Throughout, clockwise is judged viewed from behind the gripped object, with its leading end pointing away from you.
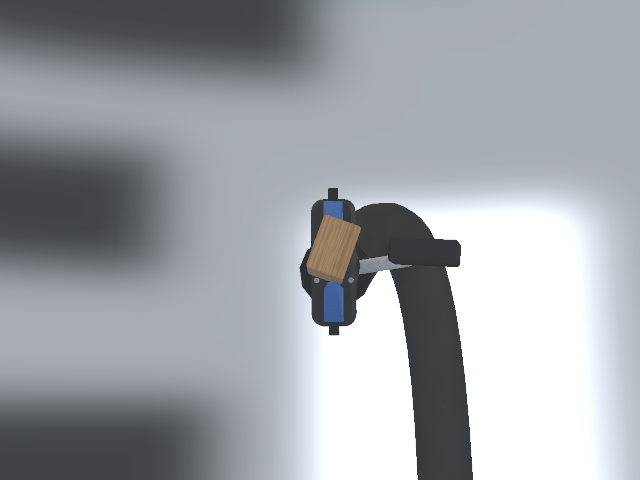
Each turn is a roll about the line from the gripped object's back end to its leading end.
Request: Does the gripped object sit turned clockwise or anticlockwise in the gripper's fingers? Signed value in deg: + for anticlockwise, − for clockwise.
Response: 20.0
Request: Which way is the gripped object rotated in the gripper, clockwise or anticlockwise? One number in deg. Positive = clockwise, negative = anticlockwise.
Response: -20.0
